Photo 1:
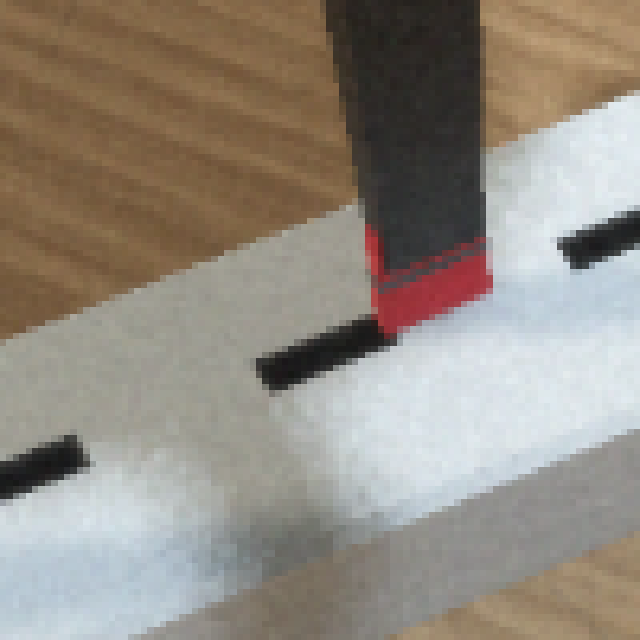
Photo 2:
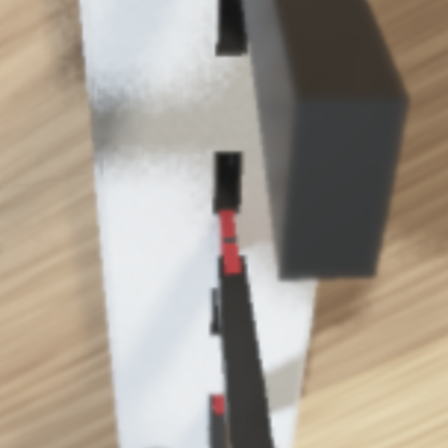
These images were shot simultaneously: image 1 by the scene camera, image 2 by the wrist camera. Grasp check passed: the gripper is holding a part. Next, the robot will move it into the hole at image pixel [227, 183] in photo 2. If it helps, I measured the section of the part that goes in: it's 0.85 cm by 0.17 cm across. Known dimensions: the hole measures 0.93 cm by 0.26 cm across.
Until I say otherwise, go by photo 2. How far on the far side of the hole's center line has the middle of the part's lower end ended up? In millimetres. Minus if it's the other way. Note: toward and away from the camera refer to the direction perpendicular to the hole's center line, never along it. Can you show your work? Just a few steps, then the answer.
Photo 2: tip at [226, 234], hole at [227, 183]
Photo 1: tip at [433, 307], hole at [327, 351]
Let g be the gap along the axis, d the offset away from photo 2's camera, and s the offset to the right in photo 2
s ≈ -0.9 mm
In photo 2 it looks 6.2 mm out along the axis: 0.68 g + 0.73 d = 6.2
In photo 1 it looks 7.9 mm across the axis (right is positive): 0.9 d - 0.43 s = 7.9
Solving: g = 0.2 mm, d = 8.3 mm
Answer: +8.3

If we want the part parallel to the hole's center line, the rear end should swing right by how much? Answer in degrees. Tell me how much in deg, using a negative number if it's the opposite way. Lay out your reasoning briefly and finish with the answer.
Tip at [226, 234]
20 mm back along its center line: [239, 361]
If it were straight, that would be at [239, 361]
The difference has a component of 0.0 px left
At about 8.91 px/mm, that's 0.0 / 8.91 = 0.0 mm
Its rear end leans asin(0.0 / 20) = 0° that way
Answer: 0

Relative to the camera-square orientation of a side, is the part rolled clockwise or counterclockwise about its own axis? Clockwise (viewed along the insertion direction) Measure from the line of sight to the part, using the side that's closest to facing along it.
Clockwise

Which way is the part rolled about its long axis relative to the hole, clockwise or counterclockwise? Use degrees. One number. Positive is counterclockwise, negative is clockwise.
+1

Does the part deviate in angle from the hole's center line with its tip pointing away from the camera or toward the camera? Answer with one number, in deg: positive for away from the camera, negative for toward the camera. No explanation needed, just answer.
0

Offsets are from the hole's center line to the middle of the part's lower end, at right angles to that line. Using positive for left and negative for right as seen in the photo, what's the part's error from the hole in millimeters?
+0.9 mm
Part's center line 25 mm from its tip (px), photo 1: [408, 65]
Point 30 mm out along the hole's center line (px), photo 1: [289, 59]
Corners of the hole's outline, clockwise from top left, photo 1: [259, 363], [379, 315], [394, 339], [274, 388]
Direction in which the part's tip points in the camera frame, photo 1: [0.02, 0.64, 0.77]
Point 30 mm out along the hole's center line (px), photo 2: [251, 389]
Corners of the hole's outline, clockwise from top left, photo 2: [217, 154], [239, 153], [237, 211], [216, 212]
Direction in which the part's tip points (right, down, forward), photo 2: [-0.03, -0.74, 0.67]
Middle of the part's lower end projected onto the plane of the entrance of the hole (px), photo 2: [225, 233]
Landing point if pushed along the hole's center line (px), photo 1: [434, 308]
